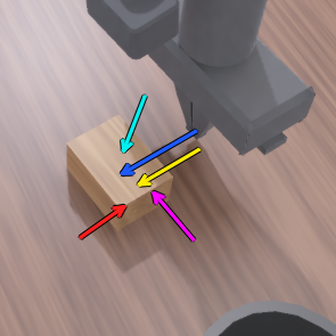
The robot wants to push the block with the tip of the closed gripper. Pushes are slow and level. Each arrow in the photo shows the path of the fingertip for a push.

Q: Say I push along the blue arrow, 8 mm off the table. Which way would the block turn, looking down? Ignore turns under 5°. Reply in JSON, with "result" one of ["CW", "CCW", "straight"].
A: {"result": "straight"}
